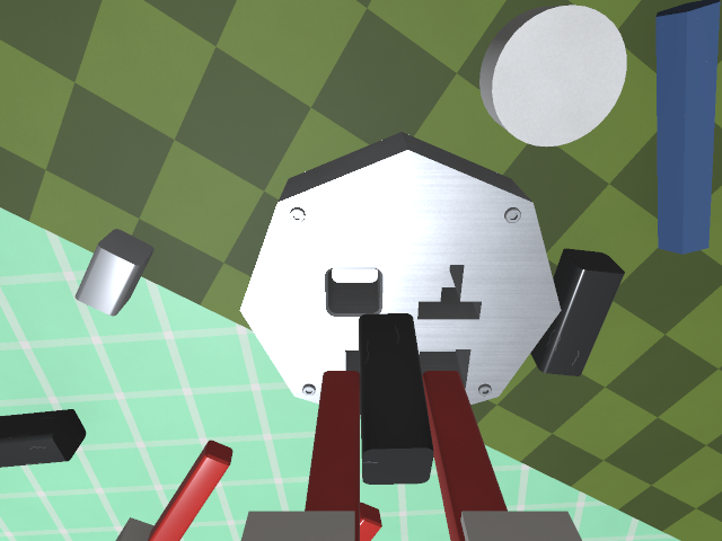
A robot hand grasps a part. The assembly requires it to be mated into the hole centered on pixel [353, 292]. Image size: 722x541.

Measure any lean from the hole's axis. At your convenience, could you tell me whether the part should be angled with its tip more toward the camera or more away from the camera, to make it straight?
Away

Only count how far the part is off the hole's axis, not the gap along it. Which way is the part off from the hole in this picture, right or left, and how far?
Right, 11 mm

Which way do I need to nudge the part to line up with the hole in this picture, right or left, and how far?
Left, 11 mm

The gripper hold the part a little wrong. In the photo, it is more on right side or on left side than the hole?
Right side

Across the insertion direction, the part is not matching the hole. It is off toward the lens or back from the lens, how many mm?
Back from the lens, 10 mm.

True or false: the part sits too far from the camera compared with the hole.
True

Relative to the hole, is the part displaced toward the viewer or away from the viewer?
Away from the viewer
